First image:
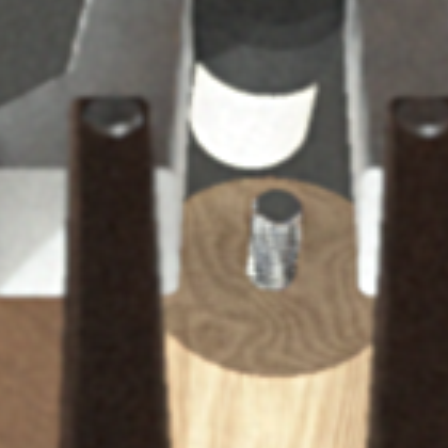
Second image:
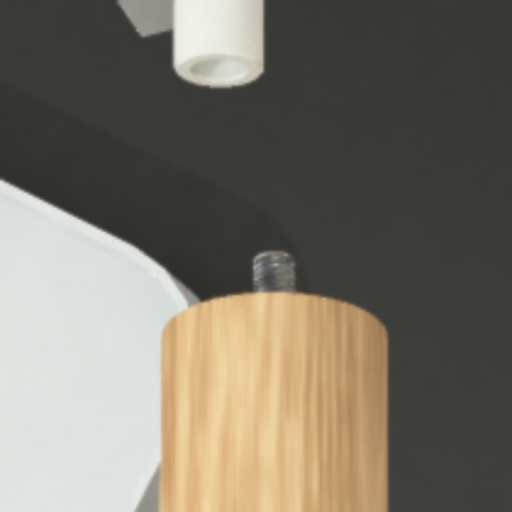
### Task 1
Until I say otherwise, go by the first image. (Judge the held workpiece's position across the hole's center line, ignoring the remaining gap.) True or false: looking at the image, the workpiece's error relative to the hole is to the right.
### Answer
True
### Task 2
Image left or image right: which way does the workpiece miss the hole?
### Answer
Image right
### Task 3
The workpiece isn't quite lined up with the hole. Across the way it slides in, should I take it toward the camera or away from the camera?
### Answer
toward
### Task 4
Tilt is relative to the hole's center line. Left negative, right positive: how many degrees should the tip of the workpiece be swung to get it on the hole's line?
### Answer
5°
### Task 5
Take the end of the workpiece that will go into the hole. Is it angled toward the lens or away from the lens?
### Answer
Away from the lens
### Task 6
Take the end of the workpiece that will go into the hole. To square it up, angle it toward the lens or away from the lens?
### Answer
Toward the lens
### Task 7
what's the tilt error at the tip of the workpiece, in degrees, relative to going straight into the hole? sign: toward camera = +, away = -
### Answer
-9°
